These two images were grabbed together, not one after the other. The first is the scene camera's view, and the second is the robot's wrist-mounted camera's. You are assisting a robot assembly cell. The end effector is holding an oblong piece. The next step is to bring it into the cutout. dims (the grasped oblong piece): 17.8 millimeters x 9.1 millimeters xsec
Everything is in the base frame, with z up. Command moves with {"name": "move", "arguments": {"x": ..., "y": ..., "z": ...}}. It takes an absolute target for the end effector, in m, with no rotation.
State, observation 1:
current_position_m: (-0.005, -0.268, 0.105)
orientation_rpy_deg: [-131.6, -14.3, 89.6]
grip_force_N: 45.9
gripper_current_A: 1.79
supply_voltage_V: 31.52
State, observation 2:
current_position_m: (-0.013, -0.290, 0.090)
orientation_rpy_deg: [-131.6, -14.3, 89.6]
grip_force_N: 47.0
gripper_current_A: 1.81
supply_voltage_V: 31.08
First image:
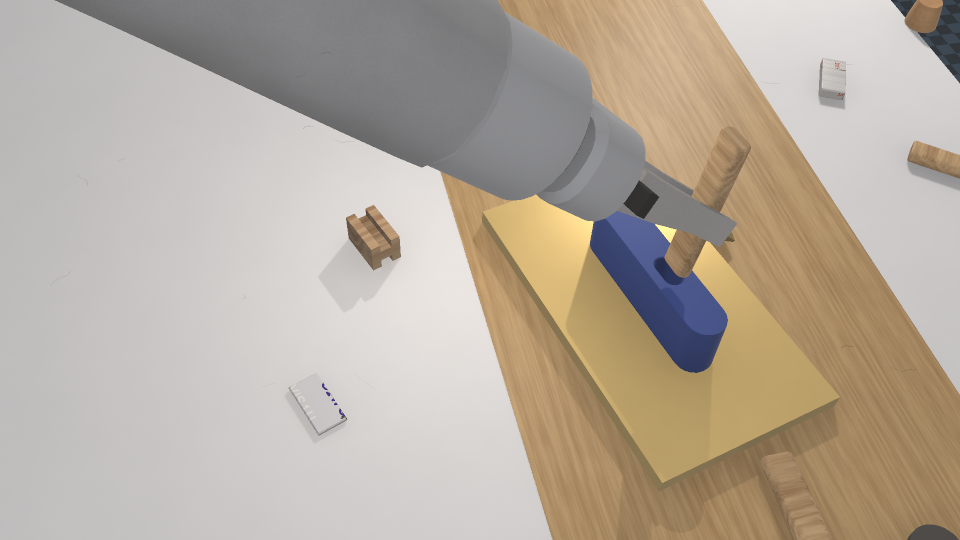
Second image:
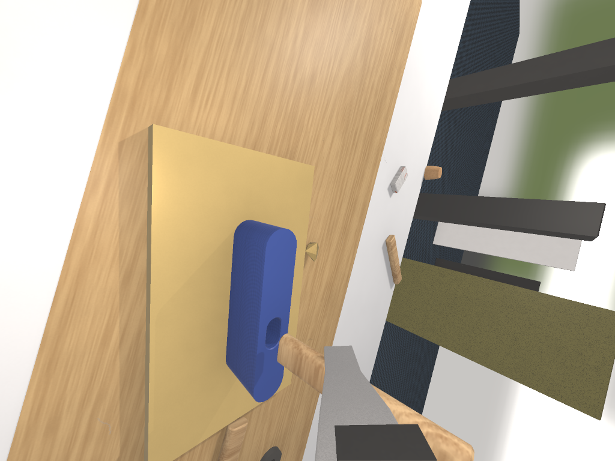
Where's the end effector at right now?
(-0.013, -0.290, 0.090)
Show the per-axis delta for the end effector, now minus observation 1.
(-0.008, -0.022, -0.015)
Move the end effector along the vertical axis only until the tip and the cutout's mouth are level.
{"name": "move", "arguments": {"x": -0.013, "y": -0.290, "z": 0.081}}
